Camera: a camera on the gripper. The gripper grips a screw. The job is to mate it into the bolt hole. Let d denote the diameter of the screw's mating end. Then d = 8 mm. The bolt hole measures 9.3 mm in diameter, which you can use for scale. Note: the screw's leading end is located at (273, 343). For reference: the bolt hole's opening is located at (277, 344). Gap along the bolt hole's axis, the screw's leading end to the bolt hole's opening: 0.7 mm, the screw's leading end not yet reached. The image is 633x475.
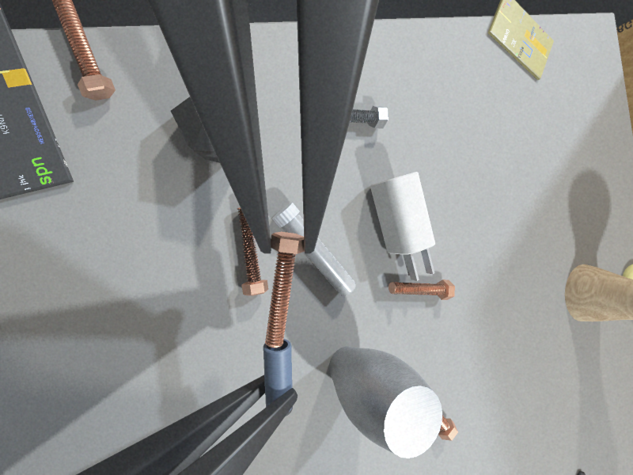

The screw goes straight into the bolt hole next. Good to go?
No. Tilt the screw's tail end 9 degrees left, pivoting on its tip. Shift the screw 1.4 mm right. Then push it straight in.
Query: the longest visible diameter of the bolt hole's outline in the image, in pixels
22 px
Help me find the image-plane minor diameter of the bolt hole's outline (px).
12 px
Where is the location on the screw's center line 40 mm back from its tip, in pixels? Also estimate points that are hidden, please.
(286, 254)
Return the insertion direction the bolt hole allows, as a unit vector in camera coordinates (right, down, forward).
[0.00, 0.98, 0.22]
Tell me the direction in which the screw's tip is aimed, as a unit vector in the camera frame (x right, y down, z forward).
[-0.15, 0.98, 0.16]
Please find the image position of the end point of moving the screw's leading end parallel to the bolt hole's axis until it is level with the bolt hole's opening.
(273, 344)
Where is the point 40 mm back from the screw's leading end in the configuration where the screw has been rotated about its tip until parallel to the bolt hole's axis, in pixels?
(270, 254)
